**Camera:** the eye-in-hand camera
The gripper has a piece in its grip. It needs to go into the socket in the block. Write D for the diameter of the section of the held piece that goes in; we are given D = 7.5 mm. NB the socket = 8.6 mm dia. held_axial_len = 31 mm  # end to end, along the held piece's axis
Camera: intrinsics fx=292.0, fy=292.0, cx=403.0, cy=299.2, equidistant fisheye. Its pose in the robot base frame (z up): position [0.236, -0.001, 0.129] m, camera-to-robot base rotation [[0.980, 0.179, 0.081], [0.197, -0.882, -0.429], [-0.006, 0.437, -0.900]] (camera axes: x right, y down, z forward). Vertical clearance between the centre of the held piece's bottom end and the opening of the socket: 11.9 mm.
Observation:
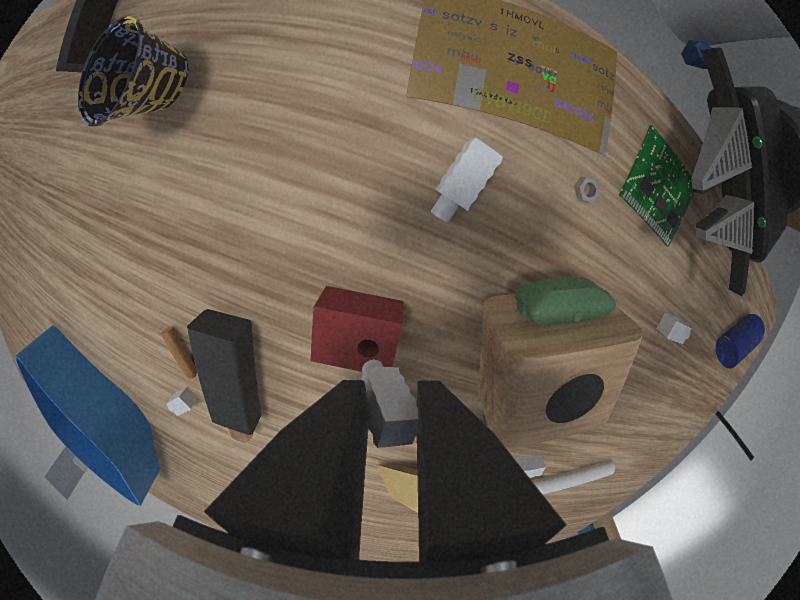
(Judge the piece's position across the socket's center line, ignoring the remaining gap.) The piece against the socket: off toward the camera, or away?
toward the camera
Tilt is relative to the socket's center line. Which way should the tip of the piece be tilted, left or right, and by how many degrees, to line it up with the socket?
Right, 19 degrees
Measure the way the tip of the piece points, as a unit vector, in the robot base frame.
[-0.33, -0.06, -0.94]
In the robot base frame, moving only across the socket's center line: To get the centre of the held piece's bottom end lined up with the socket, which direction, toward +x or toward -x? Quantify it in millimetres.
2.6 mm -x
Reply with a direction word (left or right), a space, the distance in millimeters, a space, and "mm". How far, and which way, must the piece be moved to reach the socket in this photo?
left 2.6 mm
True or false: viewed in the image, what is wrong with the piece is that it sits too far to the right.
True
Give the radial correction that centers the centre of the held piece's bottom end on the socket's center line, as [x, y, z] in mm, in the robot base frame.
[-2.6, -0.8, 0.0]
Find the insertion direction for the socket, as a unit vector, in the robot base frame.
[0.00, 0.00, -1.00]
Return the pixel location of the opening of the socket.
(368, 348)
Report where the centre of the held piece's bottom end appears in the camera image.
(372, 367)
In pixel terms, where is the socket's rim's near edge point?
(369, 339)
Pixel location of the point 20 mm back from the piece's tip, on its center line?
(388, 407)
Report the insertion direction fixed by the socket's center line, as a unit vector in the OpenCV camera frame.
[0.01, -0.44, 0.90]
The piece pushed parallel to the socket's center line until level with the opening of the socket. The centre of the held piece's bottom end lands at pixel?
(375, 348)
